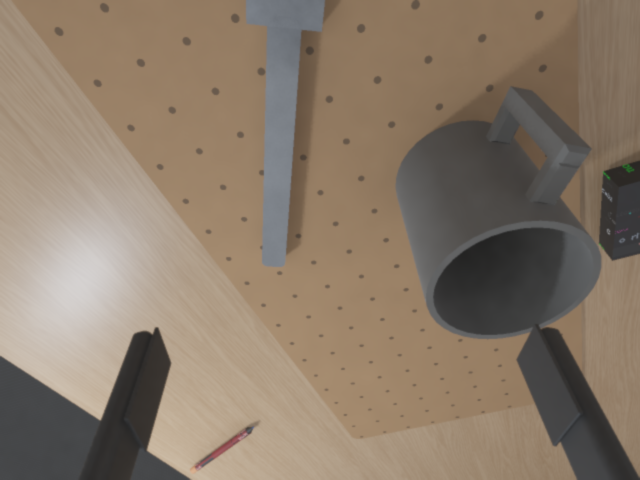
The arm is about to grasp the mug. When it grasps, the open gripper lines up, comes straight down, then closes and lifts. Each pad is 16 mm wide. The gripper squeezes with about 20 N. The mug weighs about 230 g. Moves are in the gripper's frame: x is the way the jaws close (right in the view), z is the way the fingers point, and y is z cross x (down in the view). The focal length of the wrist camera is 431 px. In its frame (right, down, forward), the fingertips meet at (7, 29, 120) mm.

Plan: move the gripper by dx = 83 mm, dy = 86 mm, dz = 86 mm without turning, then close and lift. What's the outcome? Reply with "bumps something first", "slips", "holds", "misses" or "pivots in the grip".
slips

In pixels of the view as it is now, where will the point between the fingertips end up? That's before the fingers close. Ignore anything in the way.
(475, 308)

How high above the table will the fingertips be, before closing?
74 mm
